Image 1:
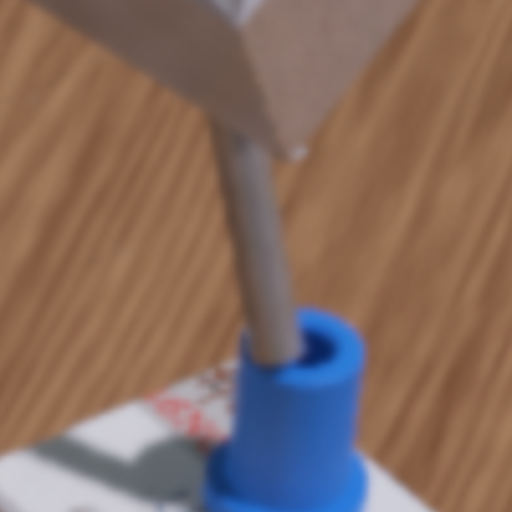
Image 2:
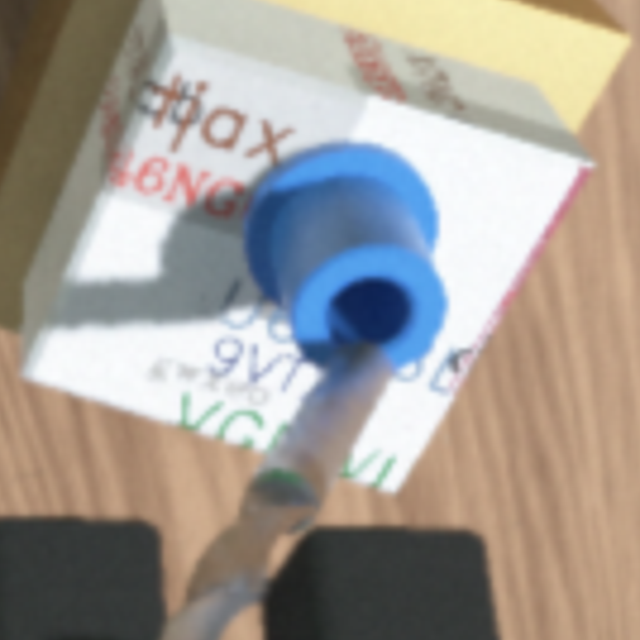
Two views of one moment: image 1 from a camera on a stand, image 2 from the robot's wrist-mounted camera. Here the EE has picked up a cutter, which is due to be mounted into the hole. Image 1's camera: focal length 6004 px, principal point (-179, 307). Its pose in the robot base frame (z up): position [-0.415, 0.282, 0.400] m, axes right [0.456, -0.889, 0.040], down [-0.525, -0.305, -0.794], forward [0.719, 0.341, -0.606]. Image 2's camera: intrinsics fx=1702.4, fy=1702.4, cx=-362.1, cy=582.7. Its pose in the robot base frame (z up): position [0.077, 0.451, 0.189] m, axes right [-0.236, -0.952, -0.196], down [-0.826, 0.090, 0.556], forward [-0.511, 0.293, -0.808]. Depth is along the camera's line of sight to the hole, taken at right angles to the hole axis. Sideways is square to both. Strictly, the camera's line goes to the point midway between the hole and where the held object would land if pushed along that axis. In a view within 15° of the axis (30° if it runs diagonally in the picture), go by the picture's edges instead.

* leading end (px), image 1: (278, 358)
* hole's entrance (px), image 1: (302, 344)
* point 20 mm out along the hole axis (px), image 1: (321, 172)
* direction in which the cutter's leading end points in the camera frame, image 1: [0.19, 0.91, 0.37]
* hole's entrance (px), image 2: (368, 316)
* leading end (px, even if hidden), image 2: (361, 369)
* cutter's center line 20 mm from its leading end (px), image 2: (302, 466)
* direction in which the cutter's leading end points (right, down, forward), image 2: [0.52, -0.44, 0.73]
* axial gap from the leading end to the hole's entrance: 0.9 mm
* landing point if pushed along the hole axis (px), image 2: (360, 364)
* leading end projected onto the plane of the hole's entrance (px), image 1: (277, 365)
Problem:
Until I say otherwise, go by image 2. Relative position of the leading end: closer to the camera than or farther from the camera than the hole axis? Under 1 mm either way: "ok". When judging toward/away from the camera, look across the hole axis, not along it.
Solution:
farther
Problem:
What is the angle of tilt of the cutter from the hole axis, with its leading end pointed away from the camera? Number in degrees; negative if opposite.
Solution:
12
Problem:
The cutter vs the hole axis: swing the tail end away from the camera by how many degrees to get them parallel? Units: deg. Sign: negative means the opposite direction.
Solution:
12
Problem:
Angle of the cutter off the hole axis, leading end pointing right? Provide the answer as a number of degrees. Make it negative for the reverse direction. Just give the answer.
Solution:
16
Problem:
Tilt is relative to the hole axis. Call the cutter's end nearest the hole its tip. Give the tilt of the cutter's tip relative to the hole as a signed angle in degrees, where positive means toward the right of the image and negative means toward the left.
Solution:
+16°
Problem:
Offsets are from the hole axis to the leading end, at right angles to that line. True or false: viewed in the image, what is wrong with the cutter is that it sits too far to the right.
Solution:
False
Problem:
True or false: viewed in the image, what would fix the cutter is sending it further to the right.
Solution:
True
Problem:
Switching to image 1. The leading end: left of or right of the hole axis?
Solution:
left
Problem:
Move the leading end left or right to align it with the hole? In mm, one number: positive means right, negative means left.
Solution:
2.1
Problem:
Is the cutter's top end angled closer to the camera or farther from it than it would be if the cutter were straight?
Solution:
It's angled farther from the camera.
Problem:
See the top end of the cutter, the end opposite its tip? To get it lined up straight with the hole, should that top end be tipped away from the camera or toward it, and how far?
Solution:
Toward the camera, 14 degrees.
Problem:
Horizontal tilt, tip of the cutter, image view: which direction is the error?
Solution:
Right
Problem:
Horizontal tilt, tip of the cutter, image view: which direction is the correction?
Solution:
Left
